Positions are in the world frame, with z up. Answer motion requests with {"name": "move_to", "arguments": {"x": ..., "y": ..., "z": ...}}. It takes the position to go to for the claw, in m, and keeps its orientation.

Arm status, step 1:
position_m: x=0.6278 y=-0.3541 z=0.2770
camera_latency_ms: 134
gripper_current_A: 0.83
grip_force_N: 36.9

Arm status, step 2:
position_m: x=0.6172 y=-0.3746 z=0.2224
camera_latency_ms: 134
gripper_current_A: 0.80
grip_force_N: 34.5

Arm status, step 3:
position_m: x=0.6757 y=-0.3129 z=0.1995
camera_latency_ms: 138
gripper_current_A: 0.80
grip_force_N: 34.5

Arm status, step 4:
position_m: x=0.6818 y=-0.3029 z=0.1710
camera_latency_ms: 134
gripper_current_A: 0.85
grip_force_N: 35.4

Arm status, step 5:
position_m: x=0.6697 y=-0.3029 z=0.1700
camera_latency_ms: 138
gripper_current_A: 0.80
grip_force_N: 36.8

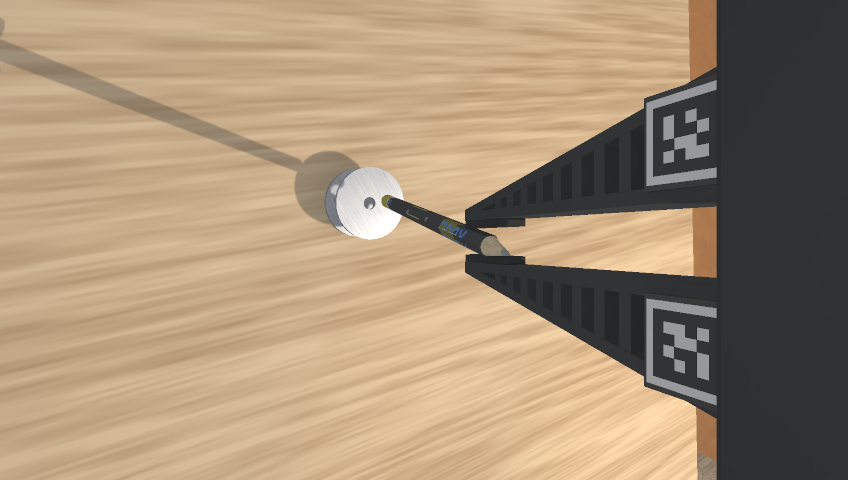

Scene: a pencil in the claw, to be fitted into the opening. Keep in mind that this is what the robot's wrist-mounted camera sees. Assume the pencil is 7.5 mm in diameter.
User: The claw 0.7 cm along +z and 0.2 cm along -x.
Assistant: {"name": "move_to", "arguments": {"x": 0.6677, "y": -0.3029, "z": 0.1770}}

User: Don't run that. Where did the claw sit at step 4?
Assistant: x=0.6818 y=-0.3029 z=0.1710
